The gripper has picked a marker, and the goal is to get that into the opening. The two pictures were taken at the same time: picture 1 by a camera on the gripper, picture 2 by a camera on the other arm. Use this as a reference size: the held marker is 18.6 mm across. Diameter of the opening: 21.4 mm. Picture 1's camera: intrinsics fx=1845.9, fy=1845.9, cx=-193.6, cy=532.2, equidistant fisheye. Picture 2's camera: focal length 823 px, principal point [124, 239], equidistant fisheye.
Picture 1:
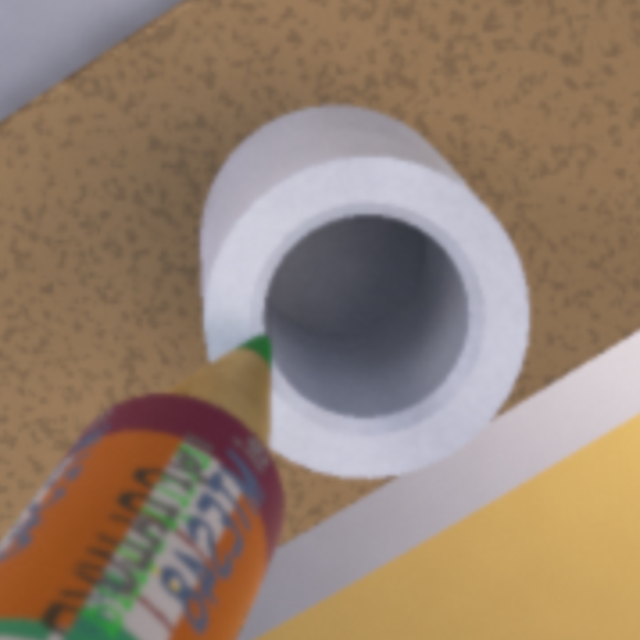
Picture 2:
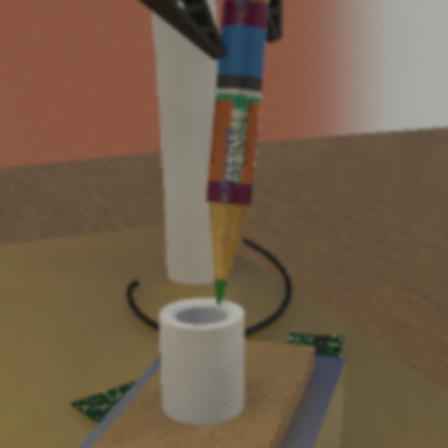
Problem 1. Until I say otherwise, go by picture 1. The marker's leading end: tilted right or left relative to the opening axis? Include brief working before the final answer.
Leading end at [261, 342]
50 mm back along its center line: [146, 547]
If it were straight, that would be at [286, 508]
The difference has a component of 135.9 px left
At about 13.02 px/mm, that's 135.9 / 13.02 = 10.4 mm
Its rear end leans asin(10.4 / 50) = 12° that way, so its leading end points right
=> right
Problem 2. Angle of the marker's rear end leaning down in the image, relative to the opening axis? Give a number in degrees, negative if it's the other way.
5
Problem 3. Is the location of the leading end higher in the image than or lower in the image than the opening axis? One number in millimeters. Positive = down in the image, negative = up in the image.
2.9
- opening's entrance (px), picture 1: [368, 320]
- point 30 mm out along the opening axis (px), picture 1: [400, 405]
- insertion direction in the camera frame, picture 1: [0.19, -0.35, 0.92]
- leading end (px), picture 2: [218, 304]
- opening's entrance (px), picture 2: [201, 313]
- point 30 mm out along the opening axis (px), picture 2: [200, 239]
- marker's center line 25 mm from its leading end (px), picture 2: [224, 242]
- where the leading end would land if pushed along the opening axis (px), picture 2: [218, 304]
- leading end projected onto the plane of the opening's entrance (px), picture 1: [261, 341]
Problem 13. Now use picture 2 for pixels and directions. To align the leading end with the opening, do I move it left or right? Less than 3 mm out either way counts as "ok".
left
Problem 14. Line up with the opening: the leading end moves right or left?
left
